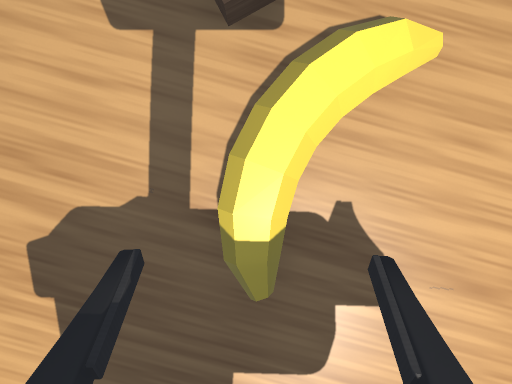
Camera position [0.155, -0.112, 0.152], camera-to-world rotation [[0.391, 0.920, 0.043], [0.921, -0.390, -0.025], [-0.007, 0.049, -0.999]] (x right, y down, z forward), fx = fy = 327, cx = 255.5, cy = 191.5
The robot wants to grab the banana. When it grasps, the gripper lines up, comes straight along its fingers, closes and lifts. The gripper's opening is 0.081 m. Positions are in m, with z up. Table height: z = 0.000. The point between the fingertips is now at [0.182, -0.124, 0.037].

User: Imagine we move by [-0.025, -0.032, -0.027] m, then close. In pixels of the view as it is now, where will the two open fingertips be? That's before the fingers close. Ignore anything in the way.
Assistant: [74, 217] and [259, 221]

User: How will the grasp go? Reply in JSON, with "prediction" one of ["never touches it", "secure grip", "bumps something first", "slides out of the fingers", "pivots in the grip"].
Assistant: {"prediction": "bumps something first"}

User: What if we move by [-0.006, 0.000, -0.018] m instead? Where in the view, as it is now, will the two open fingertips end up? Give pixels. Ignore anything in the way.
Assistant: [151, 231] and [349, 236]

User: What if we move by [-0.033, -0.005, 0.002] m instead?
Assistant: [88, 177] and [322, 183]

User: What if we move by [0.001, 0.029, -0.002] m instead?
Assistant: [218, 224] and [443, 230]

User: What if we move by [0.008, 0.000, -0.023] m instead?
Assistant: [169, 260] and [358, 265]

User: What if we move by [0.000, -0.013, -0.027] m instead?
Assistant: [137, 252] and [321, 257]

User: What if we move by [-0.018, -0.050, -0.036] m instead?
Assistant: [57, 243] and [230, 248]

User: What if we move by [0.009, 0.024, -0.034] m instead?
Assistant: [223, 235] and [399, 239]
